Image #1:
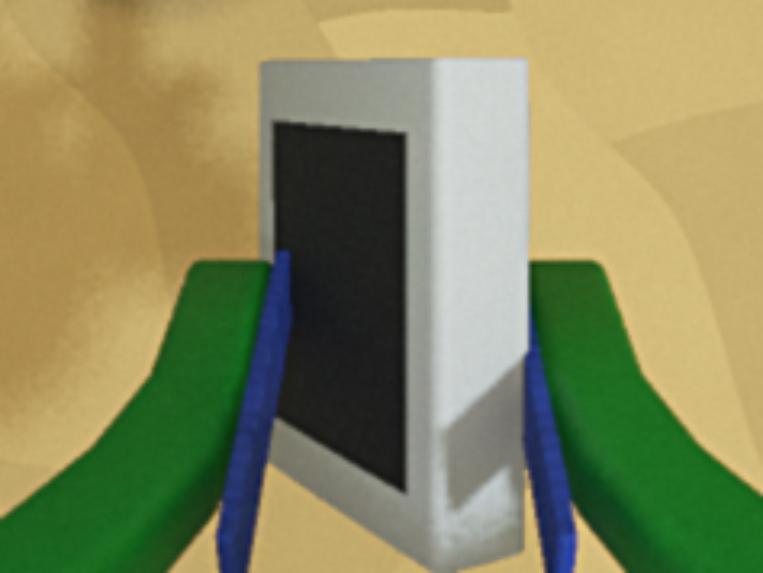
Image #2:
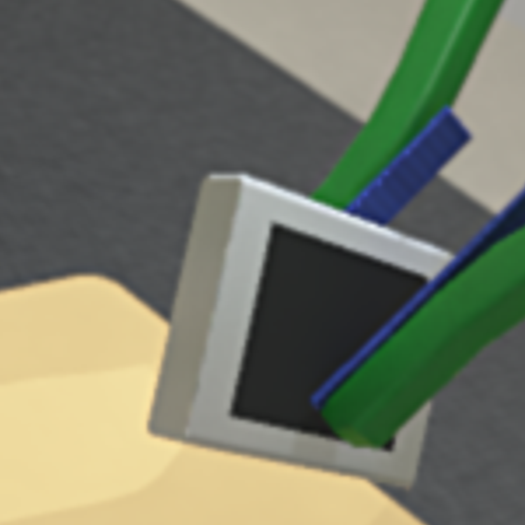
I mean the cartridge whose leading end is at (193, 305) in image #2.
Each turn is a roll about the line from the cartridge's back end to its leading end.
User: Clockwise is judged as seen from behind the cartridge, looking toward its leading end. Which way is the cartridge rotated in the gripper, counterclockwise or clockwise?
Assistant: clockwise
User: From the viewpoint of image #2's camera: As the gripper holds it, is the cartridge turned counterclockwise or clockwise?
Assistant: counterclockwise
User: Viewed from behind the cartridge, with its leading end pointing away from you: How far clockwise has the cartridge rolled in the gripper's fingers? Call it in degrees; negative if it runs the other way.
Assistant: 30.3
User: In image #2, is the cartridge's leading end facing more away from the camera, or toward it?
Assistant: toward
